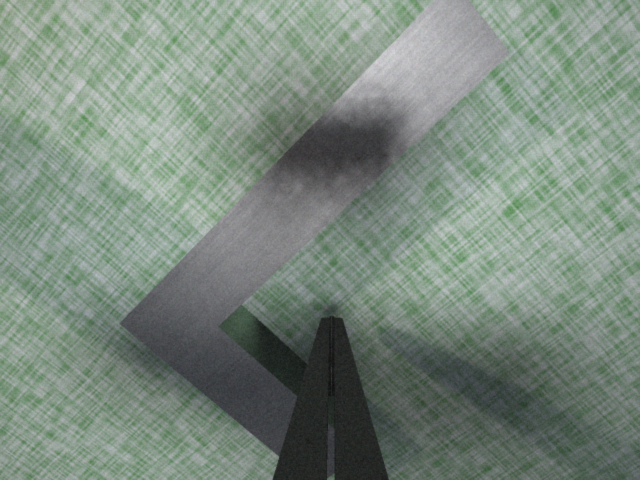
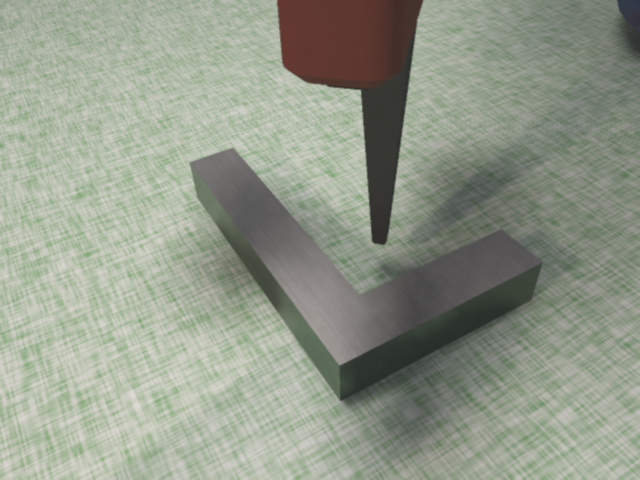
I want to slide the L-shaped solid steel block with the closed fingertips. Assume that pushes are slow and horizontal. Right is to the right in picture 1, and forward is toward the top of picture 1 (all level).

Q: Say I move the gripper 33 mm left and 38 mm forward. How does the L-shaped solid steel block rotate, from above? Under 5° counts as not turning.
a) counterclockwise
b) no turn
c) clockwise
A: b

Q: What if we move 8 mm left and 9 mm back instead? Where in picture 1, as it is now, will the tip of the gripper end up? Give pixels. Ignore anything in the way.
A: (308, 344)

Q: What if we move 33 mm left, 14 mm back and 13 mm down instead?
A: (249, 337)

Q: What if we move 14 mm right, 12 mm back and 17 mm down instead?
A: (365, 329)

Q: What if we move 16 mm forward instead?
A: (332, 282)

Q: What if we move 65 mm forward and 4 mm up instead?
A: (333, 134)

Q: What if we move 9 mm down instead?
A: (331, 312)
